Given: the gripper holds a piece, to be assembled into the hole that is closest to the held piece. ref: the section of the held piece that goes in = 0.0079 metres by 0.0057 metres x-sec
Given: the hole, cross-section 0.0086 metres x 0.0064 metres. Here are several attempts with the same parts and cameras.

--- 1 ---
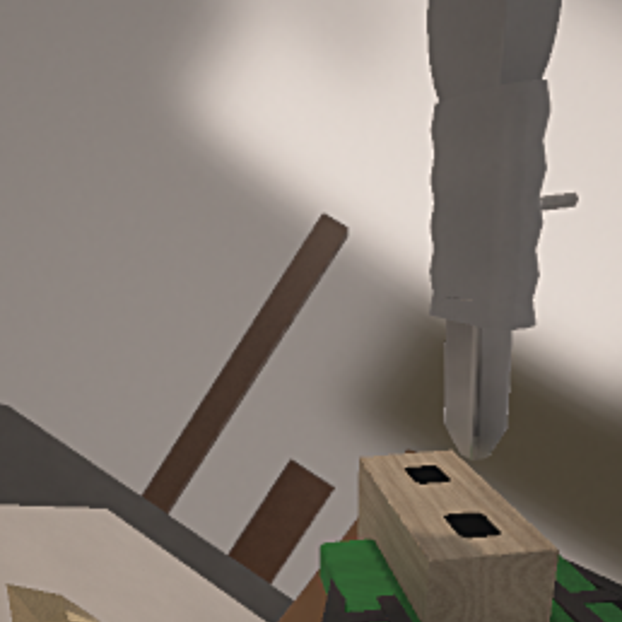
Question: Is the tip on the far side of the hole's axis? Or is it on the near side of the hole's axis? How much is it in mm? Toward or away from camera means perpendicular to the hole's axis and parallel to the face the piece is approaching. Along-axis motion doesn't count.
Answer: 3.4 mm to the near side
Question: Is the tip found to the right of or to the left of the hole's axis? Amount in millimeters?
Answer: 0.5 mm left
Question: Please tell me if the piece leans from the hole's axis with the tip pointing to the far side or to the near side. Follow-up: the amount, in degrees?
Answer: 1.0 degrees to the far side
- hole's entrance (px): (471, 524)

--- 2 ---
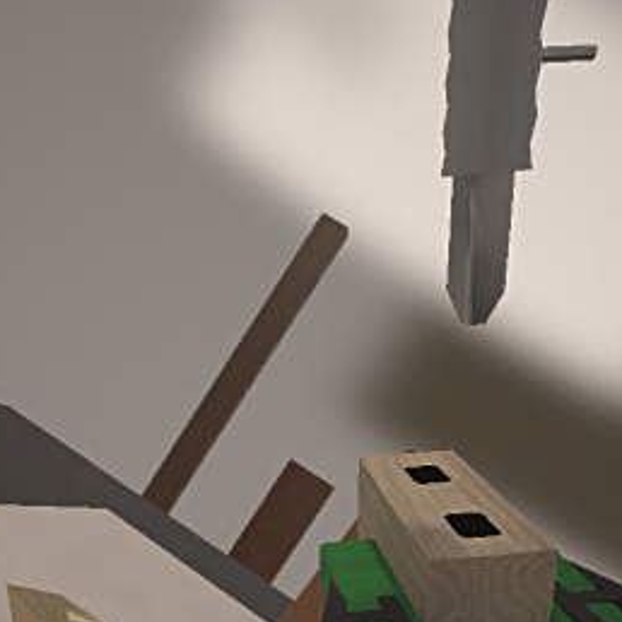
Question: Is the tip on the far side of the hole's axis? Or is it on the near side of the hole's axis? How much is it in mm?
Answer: 3.3 mm to the far side
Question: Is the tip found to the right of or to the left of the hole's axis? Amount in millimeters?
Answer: 2.0 mm left
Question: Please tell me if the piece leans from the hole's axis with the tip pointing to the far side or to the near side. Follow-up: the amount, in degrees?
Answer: 0.4 degrees to the near side
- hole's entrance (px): (471, 524)

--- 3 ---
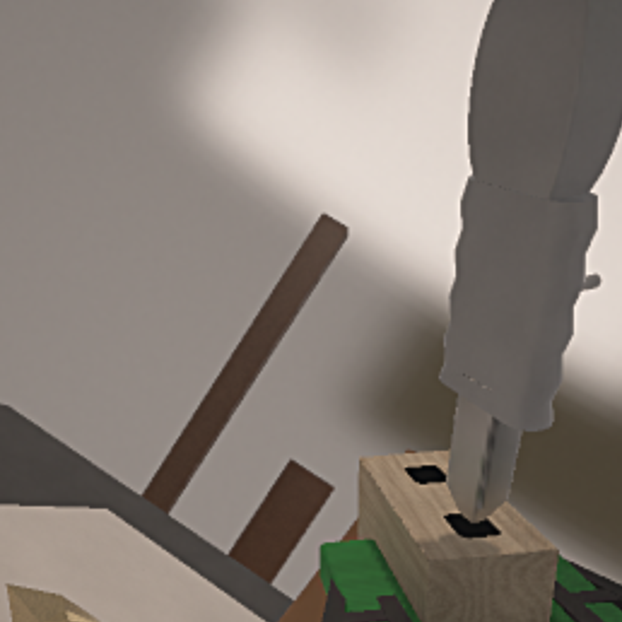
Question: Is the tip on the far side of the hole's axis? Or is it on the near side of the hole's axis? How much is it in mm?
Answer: 3.5 mm to the near side
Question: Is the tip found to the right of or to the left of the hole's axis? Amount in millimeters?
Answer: 0.0 mm
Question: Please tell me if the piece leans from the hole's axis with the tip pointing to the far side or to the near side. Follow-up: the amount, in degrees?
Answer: 11.4 degrees to the far side
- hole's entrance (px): (471, 524)

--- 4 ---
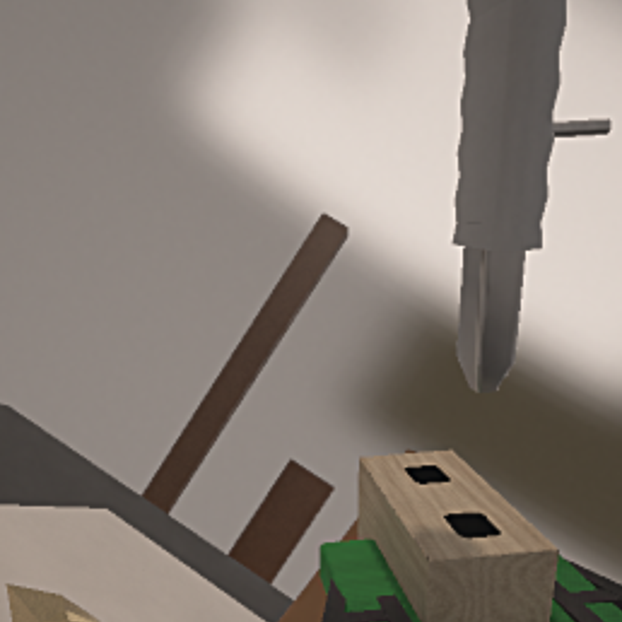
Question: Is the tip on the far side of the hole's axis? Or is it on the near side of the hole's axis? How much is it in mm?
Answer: 0.0 mm
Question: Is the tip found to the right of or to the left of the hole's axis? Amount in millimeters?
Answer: 0.0 mm
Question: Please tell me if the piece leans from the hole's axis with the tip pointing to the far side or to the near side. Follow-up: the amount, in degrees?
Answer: 0.0 degrees
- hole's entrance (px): (471, 524)
